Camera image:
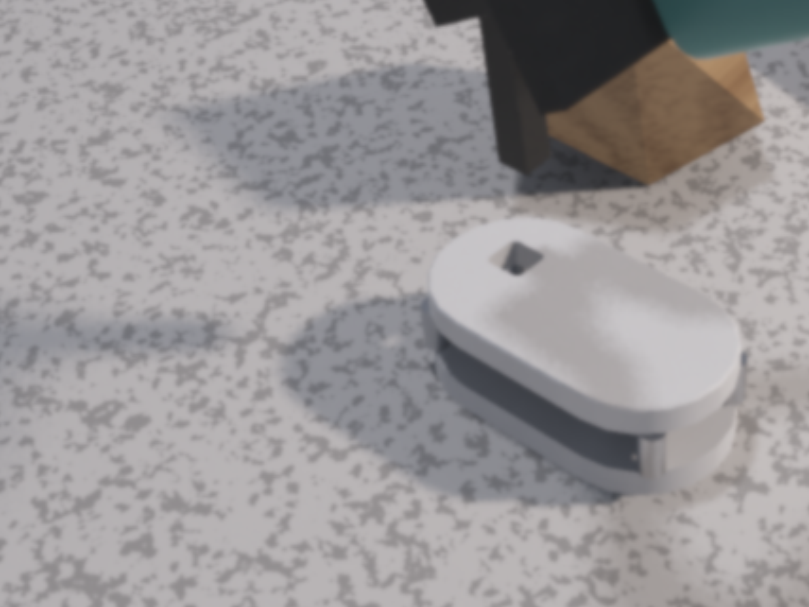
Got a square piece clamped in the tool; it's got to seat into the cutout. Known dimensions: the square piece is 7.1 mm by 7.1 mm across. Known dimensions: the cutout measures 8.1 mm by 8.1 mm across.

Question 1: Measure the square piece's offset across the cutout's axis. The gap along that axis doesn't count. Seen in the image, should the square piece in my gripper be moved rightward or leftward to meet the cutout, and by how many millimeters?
Leftward, 3 mm

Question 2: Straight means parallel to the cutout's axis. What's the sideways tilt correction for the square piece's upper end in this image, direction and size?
Right, 3°

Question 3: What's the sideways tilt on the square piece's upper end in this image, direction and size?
Left, 3°

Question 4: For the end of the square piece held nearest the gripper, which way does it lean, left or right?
left

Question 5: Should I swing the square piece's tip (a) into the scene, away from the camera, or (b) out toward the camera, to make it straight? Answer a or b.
b

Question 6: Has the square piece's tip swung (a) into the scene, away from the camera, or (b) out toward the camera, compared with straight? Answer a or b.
a

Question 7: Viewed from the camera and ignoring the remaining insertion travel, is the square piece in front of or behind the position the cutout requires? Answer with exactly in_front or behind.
behind

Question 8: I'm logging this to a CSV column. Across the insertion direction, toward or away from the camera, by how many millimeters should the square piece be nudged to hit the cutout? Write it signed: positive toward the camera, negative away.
1

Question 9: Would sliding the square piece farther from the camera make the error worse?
Yes
